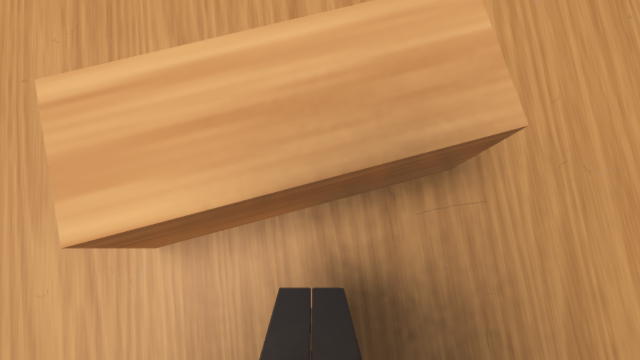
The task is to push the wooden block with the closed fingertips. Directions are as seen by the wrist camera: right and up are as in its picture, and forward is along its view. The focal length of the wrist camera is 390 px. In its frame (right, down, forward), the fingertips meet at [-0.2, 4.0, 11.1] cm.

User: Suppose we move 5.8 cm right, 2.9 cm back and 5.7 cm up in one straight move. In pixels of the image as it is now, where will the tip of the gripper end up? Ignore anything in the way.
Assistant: [585, 98]

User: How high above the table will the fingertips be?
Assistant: 8.3 cm

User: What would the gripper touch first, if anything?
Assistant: Nothing
